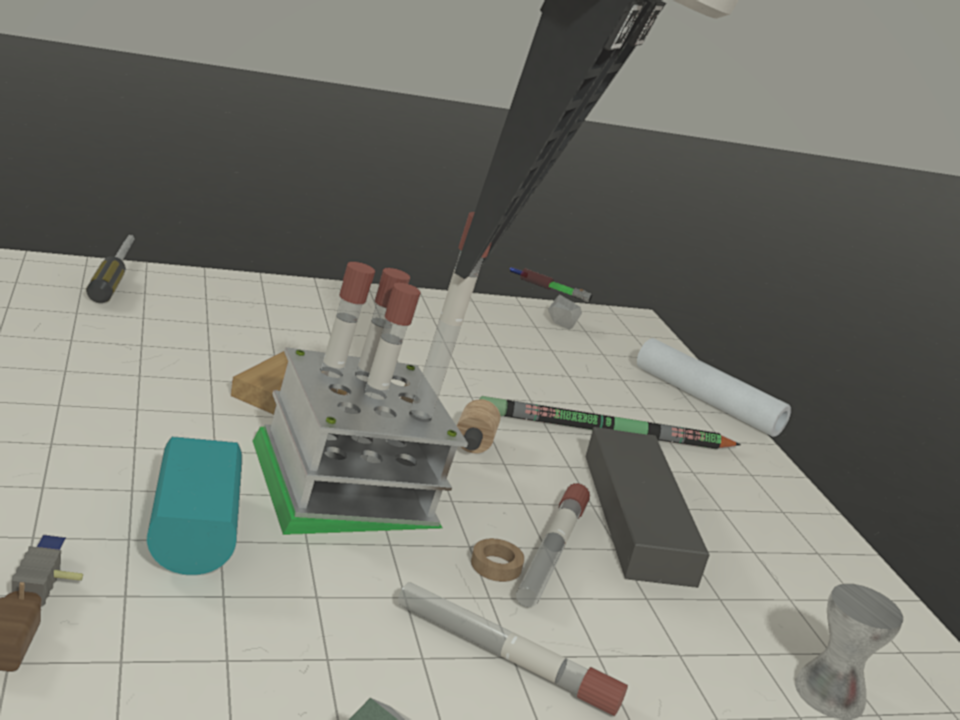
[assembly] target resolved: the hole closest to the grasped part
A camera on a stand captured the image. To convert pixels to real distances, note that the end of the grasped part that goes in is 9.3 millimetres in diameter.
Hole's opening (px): (420, 416)
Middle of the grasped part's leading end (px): (421, 413)
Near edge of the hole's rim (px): (418, 420)
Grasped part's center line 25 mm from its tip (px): (438, 360)
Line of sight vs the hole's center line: 65 degrees
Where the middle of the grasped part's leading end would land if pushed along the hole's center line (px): (420, 415)
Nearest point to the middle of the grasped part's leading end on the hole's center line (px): (421, 413)
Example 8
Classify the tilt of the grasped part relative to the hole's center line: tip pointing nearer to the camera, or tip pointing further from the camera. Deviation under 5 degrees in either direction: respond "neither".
neither
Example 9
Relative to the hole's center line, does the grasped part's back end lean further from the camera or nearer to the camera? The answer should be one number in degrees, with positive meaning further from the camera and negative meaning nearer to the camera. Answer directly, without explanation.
-1
